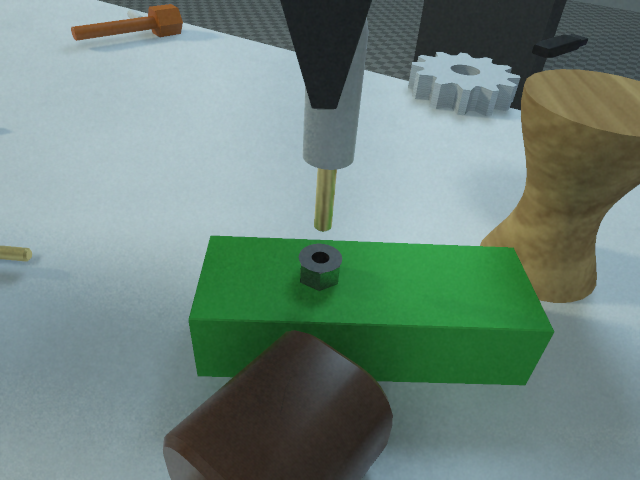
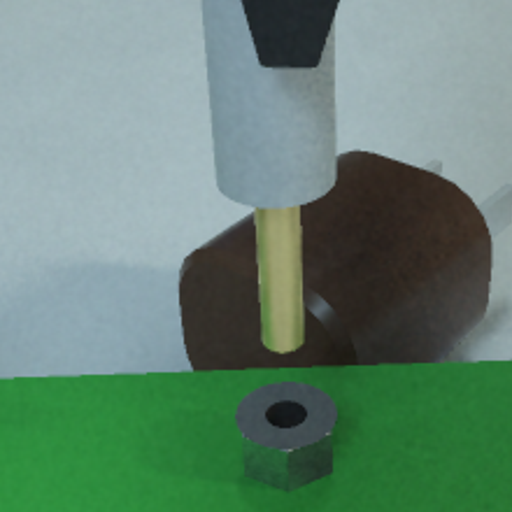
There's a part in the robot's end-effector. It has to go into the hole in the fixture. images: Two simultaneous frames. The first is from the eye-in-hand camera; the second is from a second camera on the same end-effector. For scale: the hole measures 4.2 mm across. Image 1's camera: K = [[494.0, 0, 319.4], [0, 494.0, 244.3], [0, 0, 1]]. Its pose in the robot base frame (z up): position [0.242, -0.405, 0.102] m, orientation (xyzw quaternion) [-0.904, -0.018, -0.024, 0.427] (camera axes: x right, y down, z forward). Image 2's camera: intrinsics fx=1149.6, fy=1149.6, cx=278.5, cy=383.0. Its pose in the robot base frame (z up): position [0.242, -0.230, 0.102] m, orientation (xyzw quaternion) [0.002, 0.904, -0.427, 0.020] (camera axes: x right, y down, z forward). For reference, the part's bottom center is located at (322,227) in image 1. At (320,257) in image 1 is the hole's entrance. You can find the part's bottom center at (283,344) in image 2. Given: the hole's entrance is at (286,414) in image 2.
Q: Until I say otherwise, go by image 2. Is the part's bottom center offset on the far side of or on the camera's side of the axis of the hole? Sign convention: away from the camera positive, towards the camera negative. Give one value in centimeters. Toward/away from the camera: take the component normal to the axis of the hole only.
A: 0.01
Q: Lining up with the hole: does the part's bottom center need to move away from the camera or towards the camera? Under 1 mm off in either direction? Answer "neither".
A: neither
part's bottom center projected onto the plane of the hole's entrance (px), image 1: (320,257)
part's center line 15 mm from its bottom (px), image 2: (277,207)
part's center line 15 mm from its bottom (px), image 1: (327,169)
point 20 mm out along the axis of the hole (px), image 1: (326,185)
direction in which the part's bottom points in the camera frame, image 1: [-0.06, 0.77, 0.63]
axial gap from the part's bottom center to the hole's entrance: 0.88 cm
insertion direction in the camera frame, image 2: [0.04, 0.77, 0.63]
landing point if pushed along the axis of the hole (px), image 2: (286,414)
